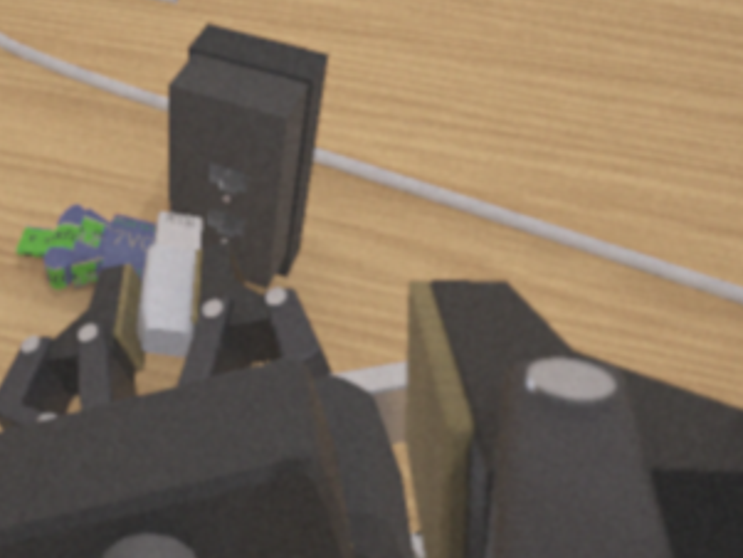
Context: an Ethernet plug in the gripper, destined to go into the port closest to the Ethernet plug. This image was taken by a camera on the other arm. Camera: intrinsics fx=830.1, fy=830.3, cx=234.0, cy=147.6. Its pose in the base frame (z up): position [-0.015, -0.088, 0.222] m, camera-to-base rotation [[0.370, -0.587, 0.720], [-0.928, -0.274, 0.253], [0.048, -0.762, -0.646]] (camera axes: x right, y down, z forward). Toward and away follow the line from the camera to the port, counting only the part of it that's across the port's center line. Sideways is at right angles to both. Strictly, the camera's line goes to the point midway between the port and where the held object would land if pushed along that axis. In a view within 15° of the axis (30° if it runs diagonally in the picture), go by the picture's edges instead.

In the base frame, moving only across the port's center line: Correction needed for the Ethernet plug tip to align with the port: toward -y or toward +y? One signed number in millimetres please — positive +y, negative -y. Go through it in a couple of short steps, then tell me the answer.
Move to the right ≈ 5.2 mm, along [0.00, -0.93, -0.36]
Move away from the viewer ≈ -1.8 mm, along [0.00, 0.36, -0.93]
y: 5.2 × -0.93 + -1.8 × 0.36 = -5.5 mm
=> -5.5

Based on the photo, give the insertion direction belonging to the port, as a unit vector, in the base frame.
[1.00, 0.00, 0.00]

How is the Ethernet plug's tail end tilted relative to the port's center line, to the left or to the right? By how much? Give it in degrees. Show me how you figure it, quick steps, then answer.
Tip at (178, 222)
30 mm back along its center line: (170, 307)
If it were straight, that would be at (129, 300)
The difference has a component of 38.9 px to the right
At about 3.97 px/mm, that's 38.9 / 3.97 = 9.8 mm
Its tail end leans asin(9.8 / 30) = 19° that way, so its tip points to the left
=> 19° right

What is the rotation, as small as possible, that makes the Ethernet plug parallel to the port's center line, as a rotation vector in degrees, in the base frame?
[0, -1, -21]

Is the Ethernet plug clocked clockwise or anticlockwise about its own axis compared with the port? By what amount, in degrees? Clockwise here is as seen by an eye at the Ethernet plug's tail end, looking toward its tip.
9° clockwise

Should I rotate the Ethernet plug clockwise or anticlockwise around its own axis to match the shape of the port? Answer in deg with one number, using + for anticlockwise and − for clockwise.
9
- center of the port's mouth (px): (228, 177)
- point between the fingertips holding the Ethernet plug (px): (173, 274)
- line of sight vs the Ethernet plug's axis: 45°
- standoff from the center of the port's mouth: 23.4 mm
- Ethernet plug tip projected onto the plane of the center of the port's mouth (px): (211, 171)
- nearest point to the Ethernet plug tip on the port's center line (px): (196, 229)
